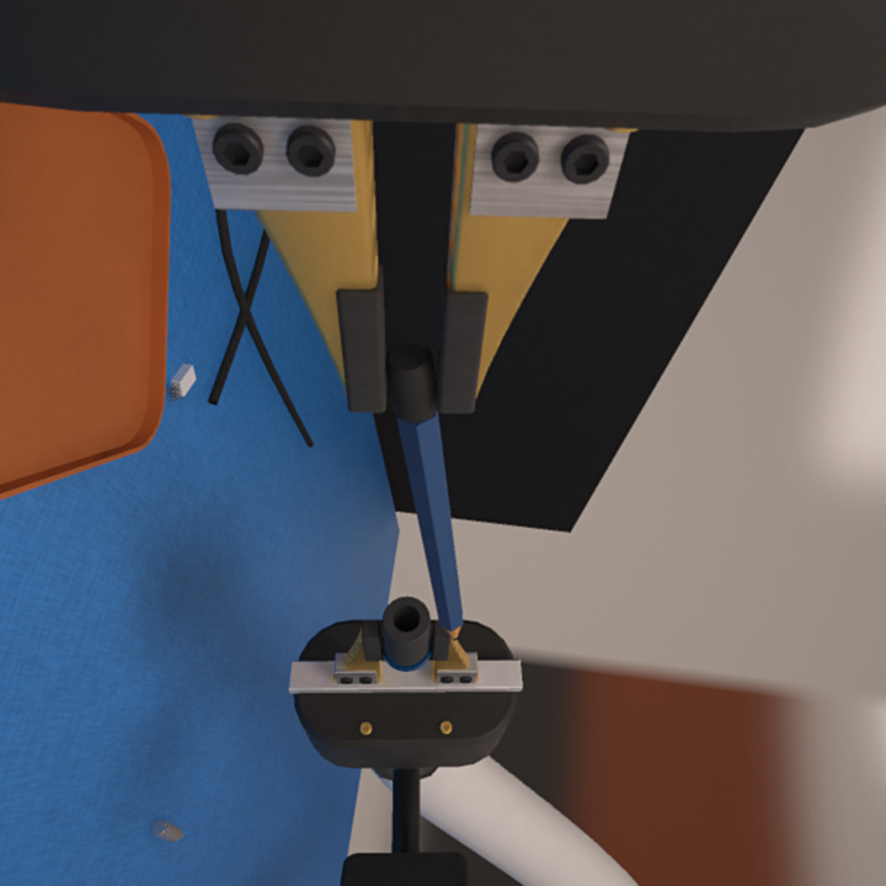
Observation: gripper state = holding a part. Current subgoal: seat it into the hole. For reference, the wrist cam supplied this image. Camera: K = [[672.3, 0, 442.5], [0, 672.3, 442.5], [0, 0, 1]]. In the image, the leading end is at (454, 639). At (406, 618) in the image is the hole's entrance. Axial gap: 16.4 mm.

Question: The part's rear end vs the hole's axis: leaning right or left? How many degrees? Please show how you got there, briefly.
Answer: Leading end at (454, 639)
50 mm back along its center line: (444, 576)
If it were straight, that would be at (465, 576)
The difference has a component of 21.4 px left
At about 3.75 px/mm, that's 21.4 / 3.75 = 5.7 mm
Its rear end leans asin(5.7 / 50) = 7° that way, so its leading end points right
Answer: Left, 7°
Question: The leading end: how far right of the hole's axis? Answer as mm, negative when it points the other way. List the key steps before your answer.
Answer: Leading end at (454, 639), hole at (406, 618)
Gap along the axis ≈ 16.4 mm
Pushed straight in, it lands at (452, 655)
Its miss has a component of 48.2 px right
Scale that way ≈ 2.84 px/mm
Offset = 48.2 / 2.84 = 17.0 mm
Answer: 17.0
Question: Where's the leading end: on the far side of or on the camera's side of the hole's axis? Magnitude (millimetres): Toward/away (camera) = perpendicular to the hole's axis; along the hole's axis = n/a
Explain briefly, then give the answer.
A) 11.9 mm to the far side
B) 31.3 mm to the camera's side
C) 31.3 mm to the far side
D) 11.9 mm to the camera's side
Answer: Leading end at (454, 639), hole at (406, 618)
Gap along the axis ≈ 16.4 mm
Pushed straight in, it lands at (452, 655)
Its miss has a component of 33.3 px towards the camera
Scale that way ≈ 2.79 px/mm
Offset = 33.3 / 2.79 = 11.9 mm
Answer: D
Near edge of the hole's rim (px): (405, 632)
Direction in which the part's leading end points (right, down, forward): [0.07, 0.58, 0.81]
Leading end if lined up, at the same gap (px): (406, 601)
